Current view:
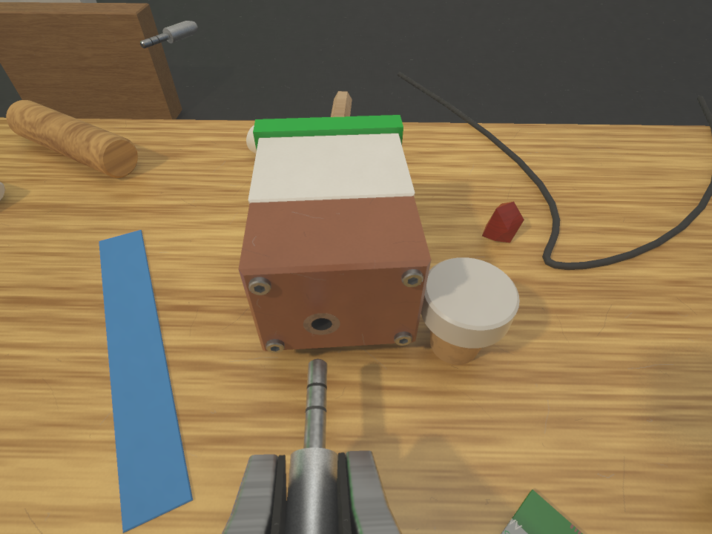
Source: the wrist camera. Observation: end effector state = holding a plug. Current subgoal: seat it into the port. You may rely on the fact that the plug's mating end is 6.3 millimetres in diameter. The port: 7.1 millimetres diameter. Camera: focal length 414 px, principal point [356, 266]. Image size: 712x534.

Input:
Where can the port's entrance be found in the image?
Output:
[321, 324]
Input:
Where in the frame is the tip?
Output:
[317, 362]
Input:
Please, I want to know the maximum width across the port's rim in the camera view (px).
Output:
21 px
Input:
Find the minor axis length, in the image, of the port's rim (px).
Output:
12 px
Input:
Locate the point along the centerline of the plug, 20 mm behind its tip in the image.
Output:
[315, 421]
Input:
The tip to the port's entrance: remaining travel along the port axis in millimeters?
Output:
11 mm
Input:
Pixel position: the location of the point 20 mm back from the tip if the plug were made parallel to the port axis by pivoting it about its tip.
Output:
[318, 421]
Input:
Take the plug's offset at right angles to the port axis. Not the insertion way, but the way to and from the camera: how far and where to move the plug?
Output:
6 mm closer to the camera
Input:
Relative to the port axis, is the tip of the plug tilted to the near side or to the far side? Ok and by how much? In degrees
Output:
0°
